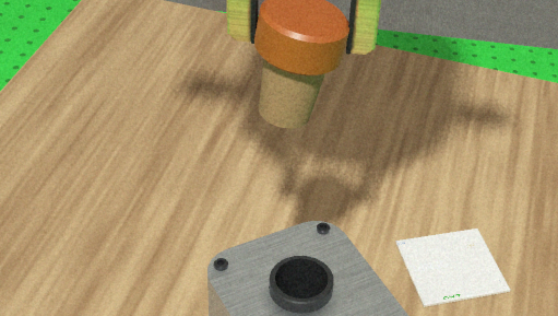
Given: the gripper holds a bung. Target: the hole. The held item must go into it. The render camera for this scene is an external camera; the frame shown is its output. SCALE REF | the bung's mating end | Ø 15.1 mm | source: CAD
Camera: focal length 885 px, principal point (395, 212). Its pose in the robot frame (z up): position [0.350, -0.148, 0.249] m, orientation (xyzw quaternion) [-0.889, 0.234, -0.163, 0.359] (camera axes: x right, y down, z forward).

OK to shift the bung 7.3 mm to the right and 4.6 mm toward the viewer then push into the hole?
No. Tilt the bung's tail end 8° to the left and 3° toward the viewer, pivoting on its lower end. Then make that move, and guide it straight in.
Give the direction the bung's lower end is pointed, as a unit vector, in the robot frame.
[-0.15, 0.03, -0.99]
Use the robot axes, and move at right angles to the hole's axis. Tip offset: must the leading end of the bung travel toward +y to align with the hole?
No
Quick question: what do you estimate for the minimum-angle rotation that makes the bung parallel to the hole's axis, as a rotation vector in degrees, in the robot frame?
[-2, -8, 0]
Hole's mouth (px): (301, 278)
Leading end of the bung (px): (284, 112)
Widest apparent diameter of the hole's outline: 53 px
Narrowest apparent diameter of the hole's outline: 39 px
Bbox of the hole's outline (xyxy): [275, 258, 327, 298]
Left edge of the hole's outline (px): (275, 276)
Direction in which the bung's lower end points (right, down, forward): [-0.26, 0.73, 0.63]
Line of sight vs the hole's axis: 41°
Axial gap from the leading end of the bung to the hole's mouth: 57.1 mm
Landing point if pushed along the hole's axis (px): (277, 265)
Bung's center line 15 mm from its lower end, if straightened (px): (286, 63)
